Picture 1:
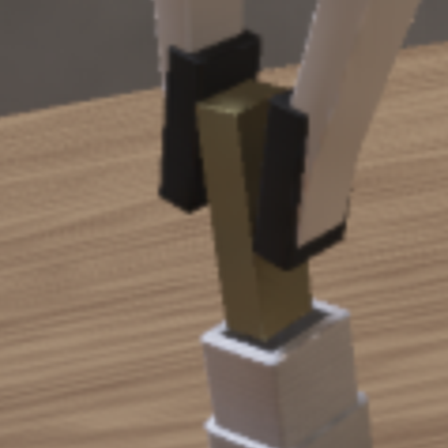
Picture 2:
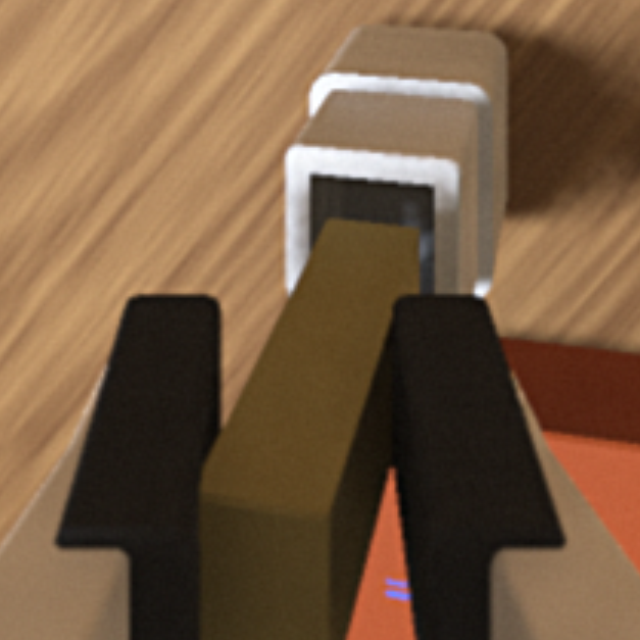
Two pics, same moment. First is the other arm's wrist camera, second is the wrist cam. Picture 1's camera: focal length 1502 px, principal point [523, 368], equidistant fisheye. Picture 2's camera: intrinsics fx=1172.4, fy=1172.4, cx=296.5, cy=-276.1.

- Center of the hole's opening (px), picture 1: [275, 323]
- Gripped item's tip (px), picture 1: [270, 319]
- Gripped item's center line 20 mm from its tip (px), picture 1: [258, 231]
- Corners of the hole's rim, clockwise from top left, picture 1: [217, 334], [279, 296], [332, 313], [271, 353]
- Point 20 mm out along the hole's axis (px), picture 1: [264, 236]
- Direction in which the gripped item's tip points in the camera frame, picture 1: [0.03, 0.86, 0.52]
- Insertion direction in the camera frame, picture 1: [0.03, 0.86, 0.52]
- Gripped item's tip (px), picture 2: [374, 285]
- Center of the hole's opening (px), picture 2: [371, 259]
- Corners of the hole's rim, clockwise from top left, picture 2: [309, 172], [435, 185], [435, 347], [310, 330]
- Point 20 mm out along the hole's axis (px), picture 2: [335, 351]
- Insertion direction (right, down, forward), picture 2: [0.24, -0.02, 0.97]
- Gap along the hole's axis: 2.1 mm
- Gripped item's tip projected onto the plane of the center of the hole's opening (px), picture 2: [377, 276]
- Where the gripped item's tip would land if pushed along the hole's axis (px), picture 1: [271, 328]
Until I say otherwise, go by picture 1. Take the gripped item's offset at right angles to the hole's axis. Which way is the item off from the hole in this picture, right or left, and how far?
Left, 0.9 mm
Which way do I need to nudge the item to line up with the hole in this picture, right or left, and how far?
Right, 0.9 mm
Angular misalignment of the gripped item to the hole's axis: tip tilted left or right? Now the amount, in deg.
0°
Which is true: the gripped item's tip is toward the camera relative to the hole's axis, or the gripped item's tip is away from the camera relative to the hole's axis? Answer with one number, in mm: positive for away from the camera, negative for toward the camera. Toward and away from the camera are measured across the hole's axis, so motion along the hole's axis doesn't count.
-1.8
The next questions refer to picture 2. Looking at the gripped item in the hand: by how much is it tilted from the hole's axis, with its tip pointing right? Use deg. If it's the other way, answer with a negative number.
0
